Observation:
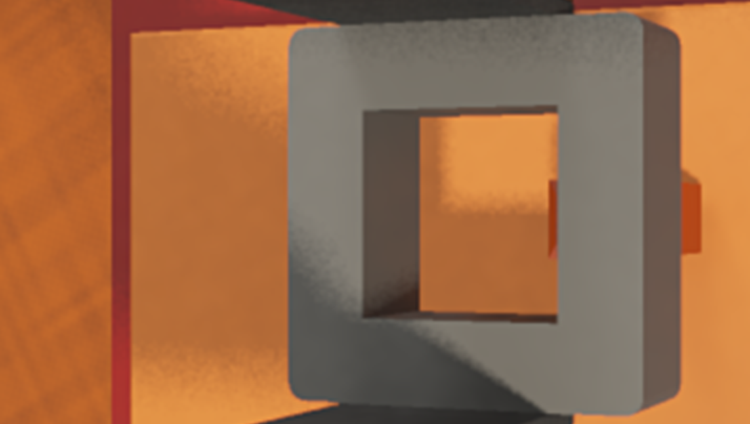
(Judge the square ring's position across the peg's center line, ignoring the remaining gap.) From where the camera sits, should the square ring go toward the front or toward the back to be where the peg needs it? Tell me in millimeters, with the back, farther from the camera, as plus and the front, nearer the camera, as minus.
-5.1 mm
